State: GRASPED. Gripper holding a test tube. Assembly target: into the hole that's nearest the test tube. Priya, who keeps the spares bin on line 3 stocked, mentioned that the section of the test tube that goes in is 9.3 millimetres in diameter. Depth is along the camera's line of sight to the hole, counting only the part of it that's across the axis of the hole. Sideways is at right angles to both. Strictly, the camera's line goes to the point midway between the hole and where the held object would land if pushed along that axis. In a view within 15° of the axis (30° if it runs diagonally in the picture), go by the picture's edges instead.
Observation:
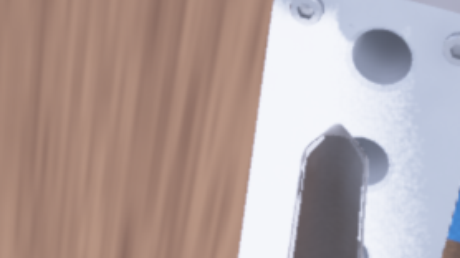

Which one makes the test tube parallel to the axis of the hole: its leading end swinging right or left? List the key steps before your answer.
Leading end at (337, 129)
20 mm back along its center line: (329, 215)
If it were straight, that would be at (301, 205)
The difference has a component of 28.9 px right
At about 7.77 px/mm, that's 28.9 / 7.77 = 3.7 mm
Its tail end leans asin(3.7 / 20) = 11° that way, so its leading end points left
Answer: Right
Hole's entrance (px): (380, 59)
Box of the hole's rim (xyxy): [350, 31, 411, 87]
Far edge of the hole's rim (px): (369, 84)
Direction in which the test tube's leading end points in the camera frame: [0.00, -0.61, 0.79]
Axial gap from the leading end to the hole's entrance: 23.3 mm
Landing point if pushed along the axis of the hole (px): (371, 58)
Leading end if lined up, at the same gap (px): (347, 131)
